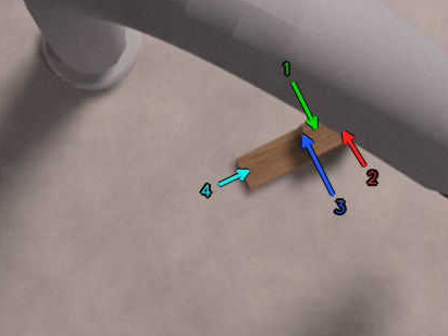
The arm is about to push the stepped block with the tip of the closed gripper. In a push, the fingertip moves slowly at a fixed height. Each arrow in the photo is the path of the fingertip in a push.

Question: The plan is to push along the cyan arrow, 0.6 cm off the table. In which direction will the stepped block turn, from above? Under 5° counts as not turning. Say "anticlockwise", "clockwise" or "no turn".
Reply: no turn
